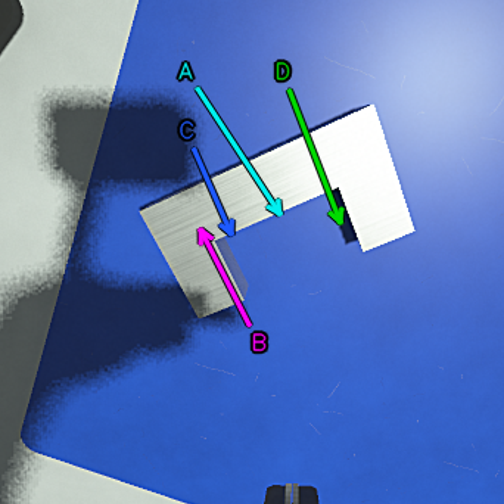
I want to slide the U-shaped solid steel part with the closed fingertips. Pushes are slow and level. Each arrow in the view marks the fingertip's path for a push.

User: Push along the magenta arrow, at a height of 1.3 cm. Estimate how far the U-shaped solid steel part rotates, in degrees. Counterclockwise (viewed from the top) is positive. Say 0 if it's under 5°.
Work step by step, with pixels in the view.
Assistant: The push goes from (249, 324) to (200, 230).
In the view, it goes mostly up.
The center of mass is at (274, 205).
The push's line passes left of the center of mass.
Pushing up, left of the center of mass, turns it clockwise.
Answer: -28
